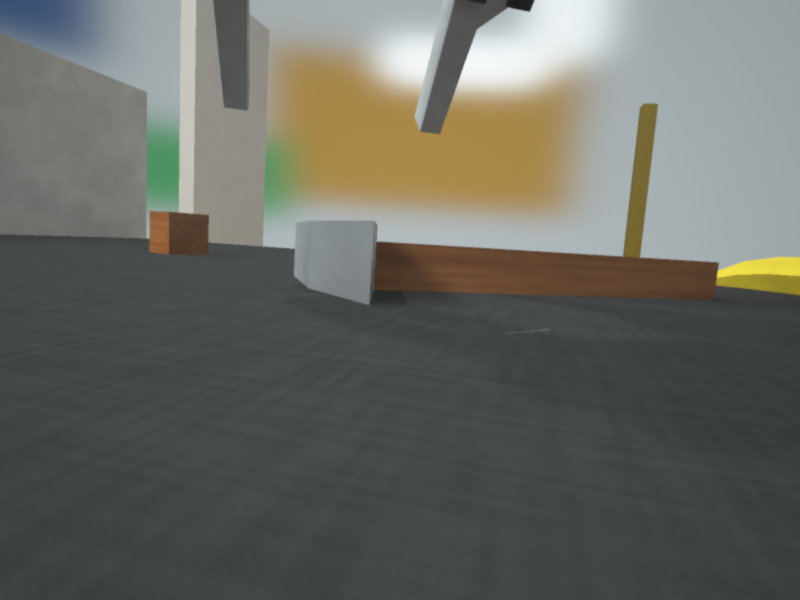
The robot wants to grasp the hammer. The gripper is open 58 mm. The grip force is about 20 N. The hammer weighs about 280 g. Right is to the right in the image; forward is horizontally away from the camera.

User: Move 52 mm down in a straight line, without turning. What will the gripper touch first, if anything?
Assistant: The hammer
